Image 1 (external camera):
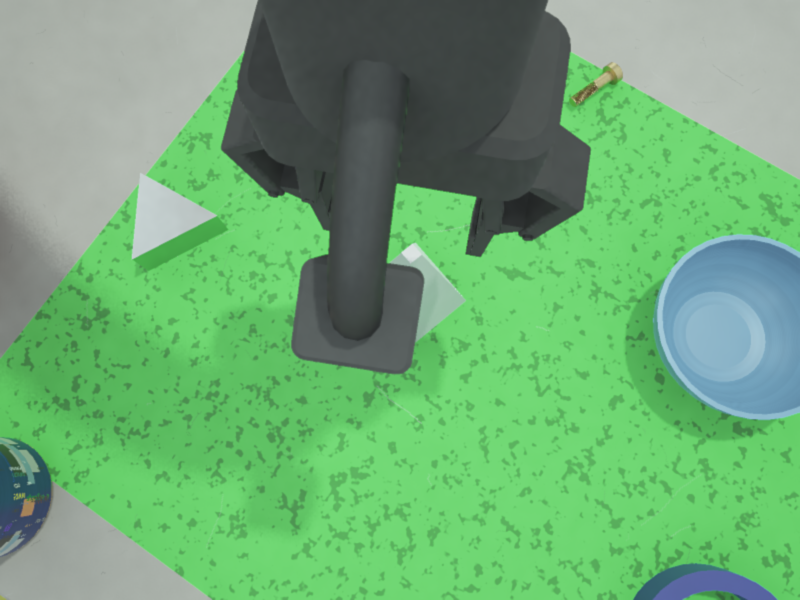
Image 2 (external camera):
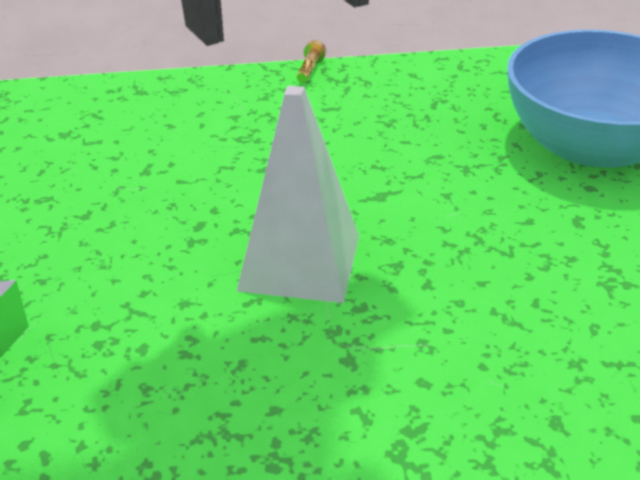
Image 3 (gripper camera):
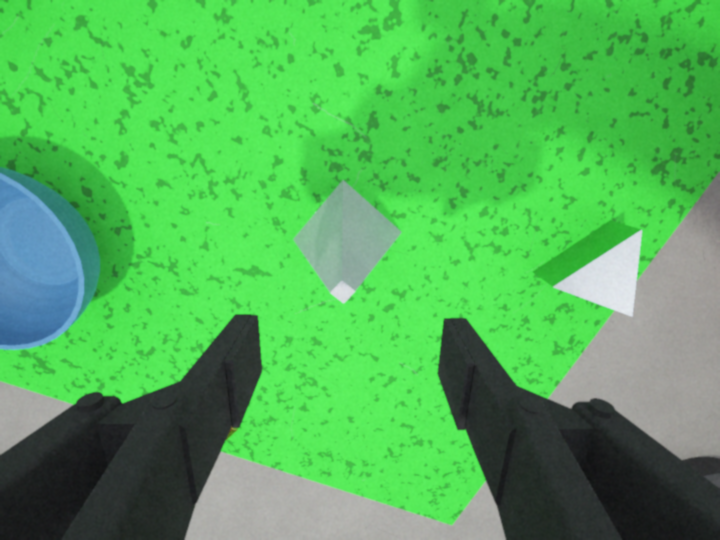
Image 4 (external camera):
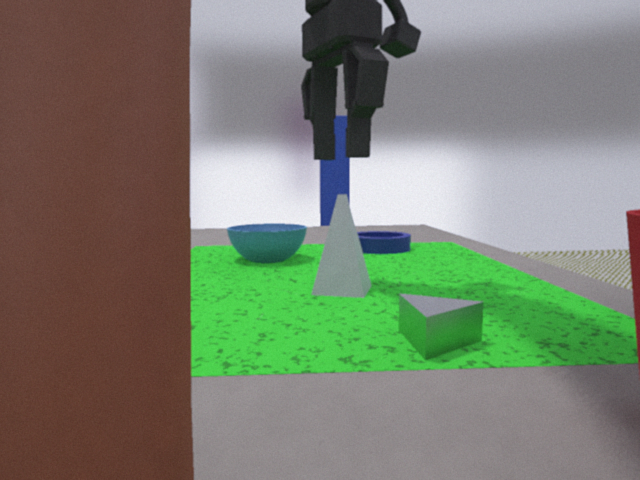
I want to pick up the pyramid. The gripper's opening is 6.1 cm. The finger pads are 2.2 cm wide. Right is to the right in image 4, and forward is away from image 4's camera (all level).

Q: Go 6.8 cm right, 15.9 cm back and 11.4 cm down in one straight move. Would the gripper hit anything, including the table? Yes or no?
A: Yes
